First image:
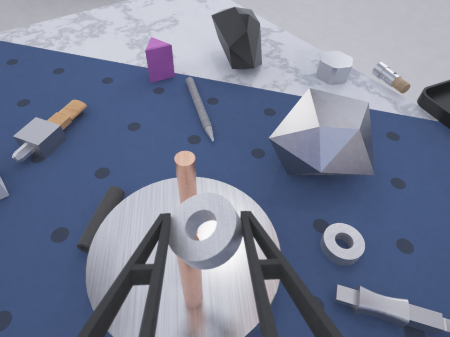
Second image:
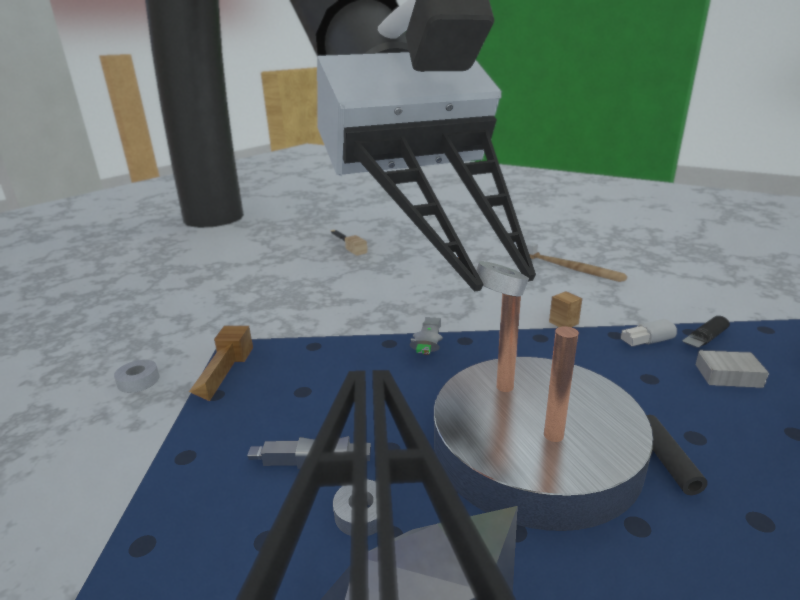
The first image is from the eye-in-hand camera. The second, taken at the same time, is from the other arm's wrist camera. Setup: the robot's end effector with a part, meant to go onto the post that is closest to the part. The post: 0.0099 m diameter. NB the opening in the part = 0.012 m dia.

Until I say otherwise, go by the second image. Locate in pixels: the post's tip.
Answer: (511, 293)
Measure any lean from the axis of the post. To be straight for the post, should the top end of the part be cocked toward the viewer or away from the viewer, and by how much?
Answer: Toward the viewer, 13.6°
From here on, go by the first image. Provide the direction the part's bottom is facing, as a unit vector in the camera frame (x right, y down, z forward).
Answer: [0.31, 0.56, 0.76]
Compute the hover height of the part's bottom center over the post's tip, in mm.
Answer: 5.4
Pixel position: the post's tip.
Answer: (187, 243)
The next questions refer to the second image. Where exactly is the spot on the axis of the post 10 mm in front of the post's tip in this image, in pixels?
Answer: (512, 275)
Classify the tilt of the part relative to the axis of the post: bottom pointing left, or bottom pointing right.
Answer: Left
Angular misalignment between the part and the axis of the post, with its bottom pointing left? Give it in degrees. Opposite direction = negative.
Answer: 15.7
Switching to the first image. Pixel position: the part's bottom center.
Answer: (209, 235)
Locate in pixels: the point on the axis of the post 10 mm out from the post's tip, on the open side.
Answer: (185, 230)
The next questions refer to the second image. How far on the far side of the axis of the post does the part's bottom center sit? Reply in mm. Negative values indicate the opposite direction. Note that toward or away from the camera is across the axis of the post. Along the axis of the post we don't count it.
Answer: -4.7
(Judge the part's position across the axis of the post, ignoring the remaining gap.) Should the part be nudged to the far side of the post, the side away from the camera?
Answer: Yes
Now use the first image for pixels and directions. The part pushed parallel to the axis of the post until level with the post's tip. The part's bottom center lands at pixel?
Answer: (209, 242)
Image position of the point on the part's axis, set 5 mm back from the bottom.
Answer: (204, 229)
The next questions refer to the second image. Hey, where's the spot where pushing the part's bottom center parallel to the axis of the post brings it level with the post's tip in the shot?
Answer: (497, 296)
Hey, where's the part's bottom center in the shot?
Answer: (497, 286)
